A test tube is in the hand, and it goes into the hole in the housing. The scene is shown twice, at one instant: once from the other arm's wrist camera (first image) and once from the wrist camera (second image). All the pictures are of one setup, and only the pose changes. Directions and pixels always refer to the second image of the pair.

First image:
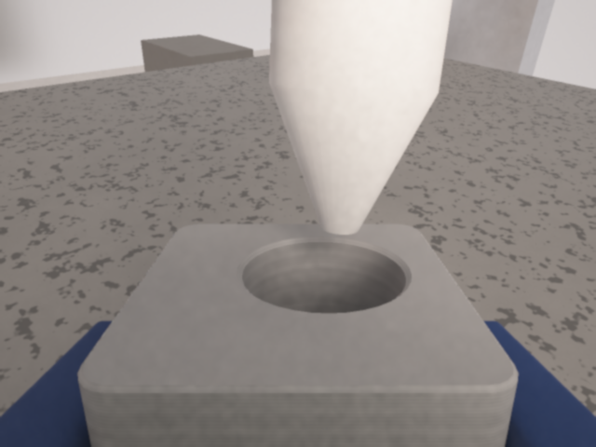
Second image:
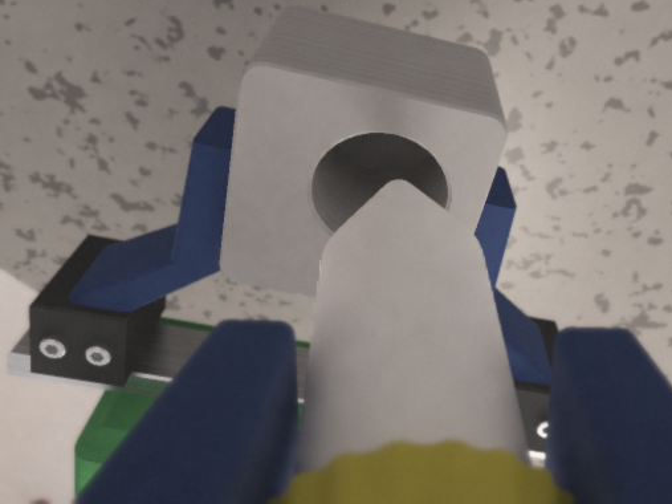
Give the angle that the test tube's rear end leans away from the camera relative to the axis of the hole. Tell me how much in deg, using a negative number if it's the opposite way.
0
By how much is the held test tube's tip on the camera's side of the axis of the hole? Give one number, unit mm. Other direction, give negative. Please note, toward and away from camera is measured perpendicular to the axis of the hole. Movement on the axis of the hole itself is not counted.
+3.3
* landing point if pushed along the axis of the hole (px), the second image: [399, 179]

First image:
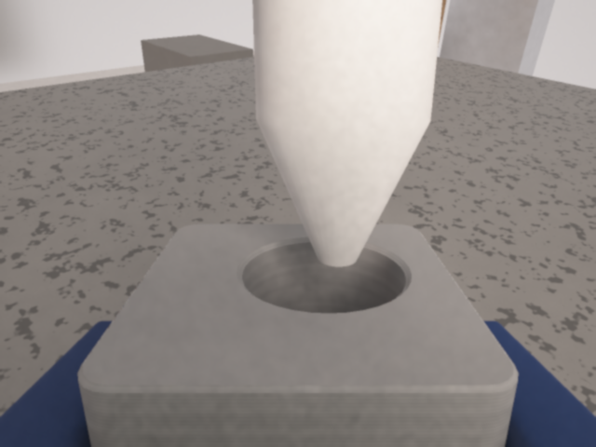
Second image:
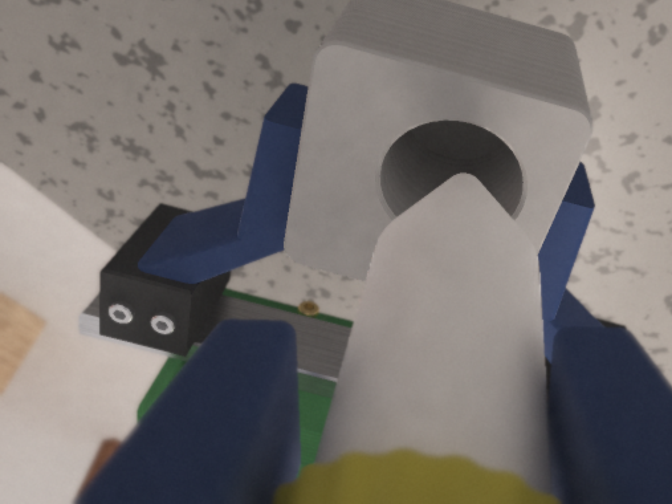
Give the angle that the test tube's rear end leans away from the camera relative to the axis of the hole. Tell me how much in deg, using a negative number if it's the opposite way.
0
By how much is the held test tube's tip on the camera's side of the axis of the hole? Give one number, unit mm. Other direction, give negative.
+0.7
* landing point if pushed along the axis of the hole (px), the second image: [464, 184]

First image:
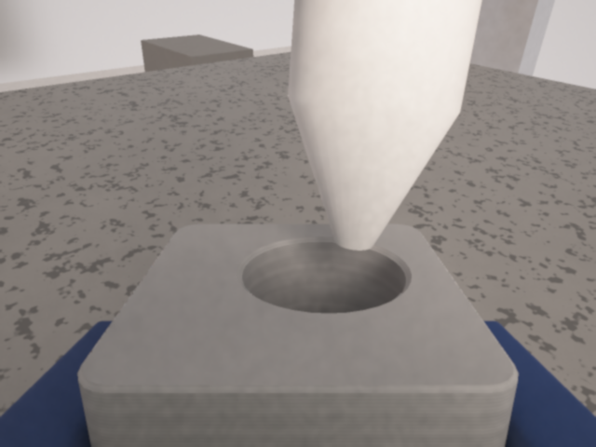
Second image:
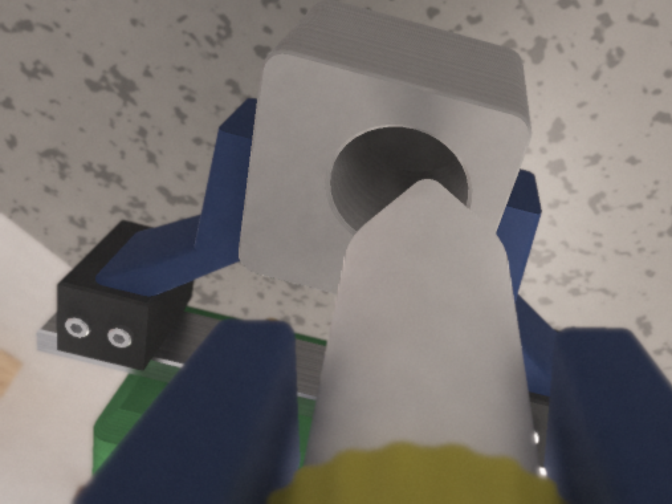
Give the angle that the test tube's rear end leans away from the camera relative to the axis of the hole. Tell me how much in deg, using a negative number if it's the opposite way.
0
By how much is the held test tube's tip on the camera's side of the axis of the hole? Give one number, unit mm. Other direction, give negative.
+2.3
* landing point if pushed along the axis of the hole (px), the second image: [428, 185]
